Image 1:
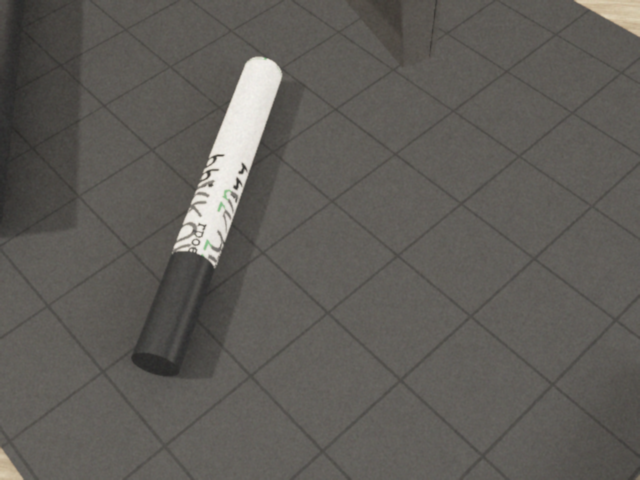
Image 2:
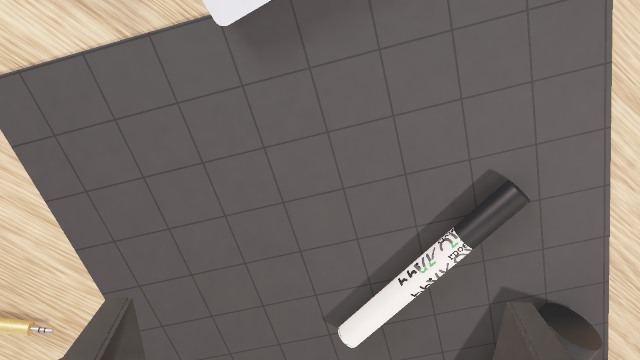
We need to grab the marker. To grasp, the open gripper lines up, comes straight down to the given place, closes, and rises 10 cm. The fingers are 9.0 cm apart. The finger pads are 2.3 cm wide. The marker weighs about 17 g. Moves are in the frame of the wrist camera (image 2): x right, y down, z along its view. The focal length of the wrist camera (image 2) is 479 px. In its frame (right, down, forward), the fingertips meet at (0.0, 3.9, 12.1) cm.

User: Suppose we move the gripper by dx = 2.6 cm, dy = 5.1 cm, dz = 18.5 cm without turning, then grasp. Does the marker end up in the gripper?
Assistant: Yes.
